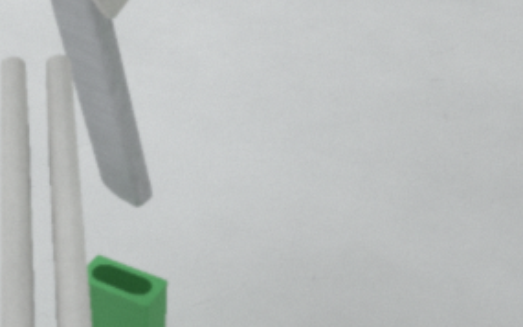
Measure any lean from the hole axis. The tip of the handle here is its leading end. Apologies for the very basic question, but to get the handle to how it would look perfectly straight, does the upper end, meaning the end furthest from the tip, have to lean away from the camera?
Yes

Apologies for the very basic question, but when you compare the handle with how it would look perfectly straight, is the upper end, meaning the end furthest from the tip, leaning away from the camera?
No

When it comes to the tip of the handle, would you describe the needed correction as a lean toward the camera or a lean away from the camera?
Toward

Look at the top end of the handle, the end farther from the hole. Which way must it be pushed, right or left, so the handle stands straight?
Right

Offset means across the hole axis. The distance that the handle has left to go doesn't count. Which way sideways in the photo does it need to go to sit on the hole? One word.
left

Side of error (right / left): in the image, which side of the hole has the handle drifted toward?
Right

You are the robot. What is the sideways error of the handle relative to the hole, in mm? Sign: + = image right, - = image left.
+2 mm

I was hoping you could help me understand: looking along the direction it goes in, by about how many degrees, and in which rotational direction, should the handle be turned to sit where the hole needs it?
15° counterclockwise
